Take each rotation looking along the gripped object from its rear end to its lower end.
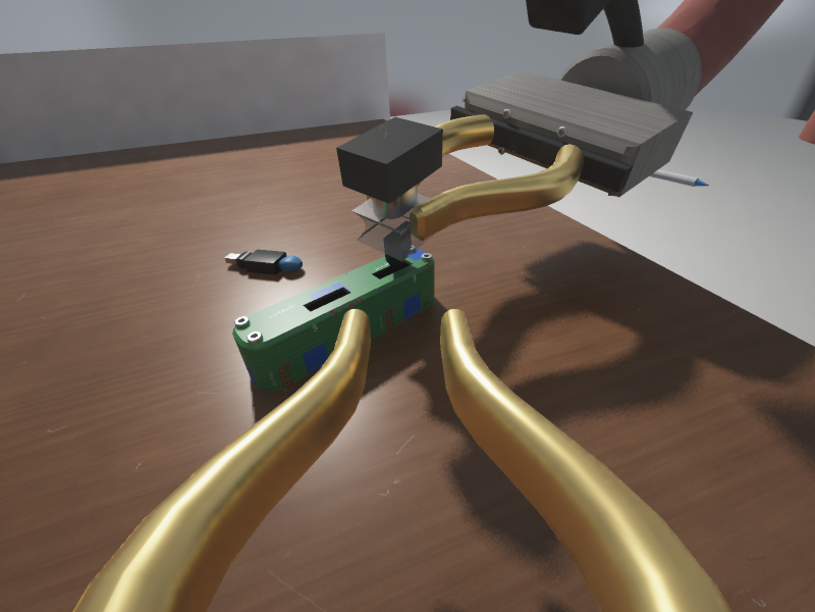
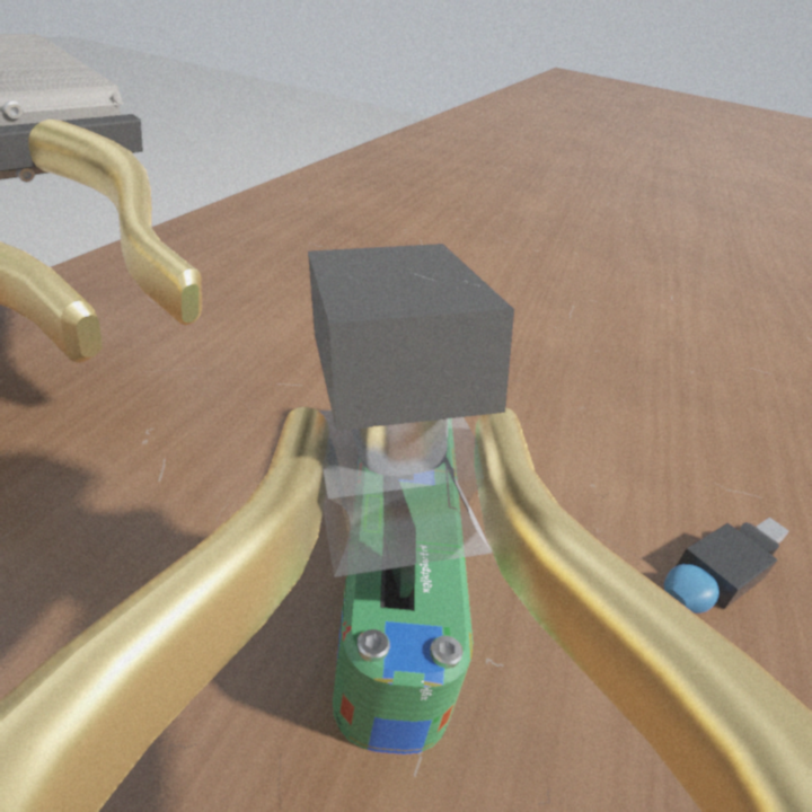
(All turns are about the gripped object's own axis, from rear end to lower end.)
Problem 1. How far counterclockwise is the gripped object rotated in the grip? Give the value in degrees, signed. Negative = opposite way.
12.3

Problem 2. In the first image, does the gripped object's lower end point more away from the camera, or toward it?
Away

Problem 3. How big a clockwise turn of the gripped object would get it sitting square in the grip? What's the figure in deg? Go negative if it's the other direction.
12.3
